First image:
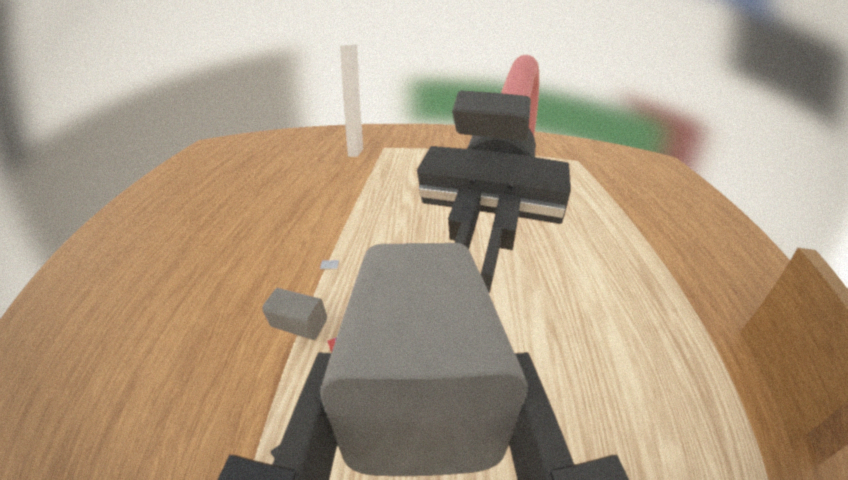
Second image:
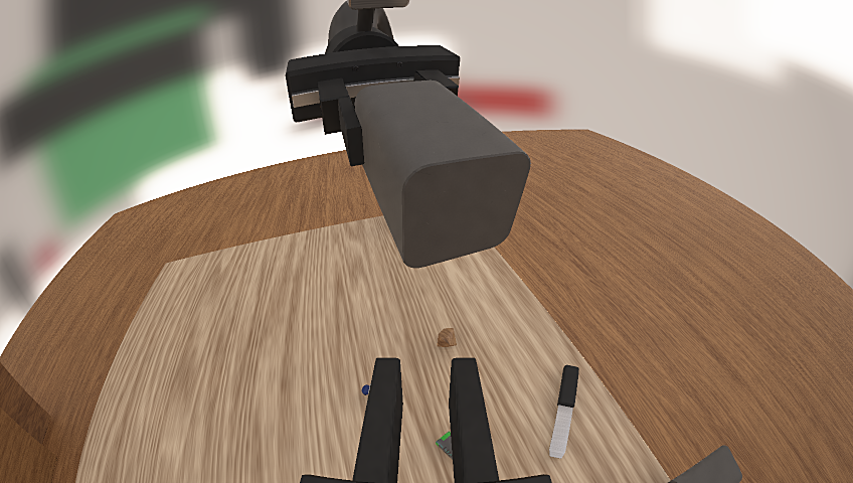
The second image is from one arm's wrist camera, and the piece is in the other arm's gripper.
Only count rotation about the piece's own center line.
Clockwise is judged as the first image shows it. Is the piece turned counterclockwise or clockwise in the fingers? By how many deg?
0.0°
